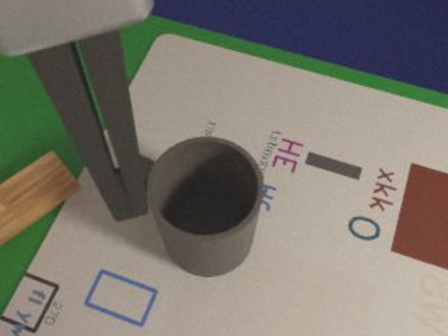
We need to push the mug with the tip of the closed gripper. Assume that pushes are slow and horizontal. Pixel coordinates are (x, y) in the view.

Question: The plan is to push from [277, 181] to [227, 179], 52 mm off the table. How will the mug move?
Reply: It slides, and turns counterclockwise by about 15° (seen from above).
